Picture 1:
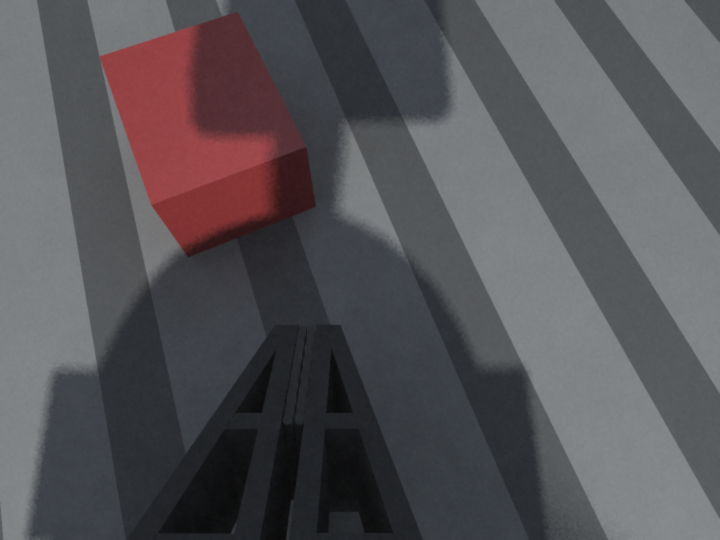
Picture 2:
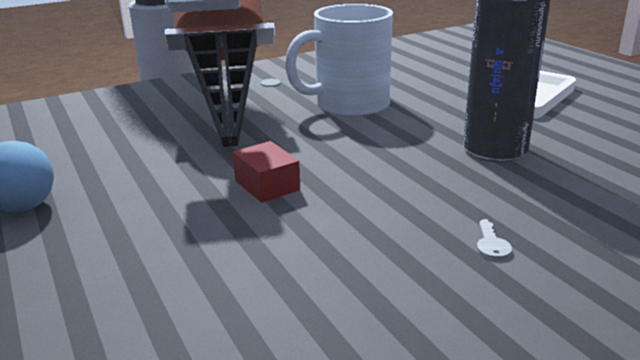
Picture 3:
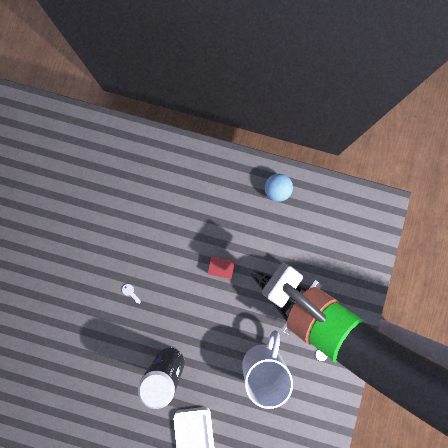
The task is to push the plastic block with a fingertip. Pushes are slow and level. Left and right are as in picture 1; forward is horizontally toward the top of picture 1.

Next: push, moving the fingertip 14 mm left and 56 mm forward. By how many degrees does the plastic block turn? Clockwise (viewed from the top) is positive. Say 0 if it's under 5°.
-23

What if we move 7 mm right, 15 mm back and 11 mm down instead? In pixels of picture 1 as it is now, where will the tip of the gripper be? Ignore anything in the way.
(347, 448)

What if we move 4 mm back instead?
(309, 380)

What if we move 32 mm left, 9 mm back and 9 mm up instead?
(116, 400)

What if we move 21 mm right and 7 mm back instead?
(420, 399)
